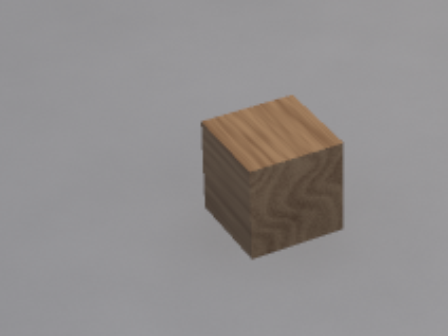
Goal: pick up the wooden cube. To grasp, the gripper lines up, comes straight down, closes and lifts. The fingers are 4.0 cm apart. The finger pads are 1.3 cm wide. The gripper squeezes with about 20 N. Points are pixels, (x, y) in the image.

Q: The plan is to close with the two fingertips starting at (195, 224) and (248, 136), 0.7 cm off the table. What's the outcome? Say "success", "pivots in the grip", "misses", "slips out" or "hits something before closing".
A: slips out
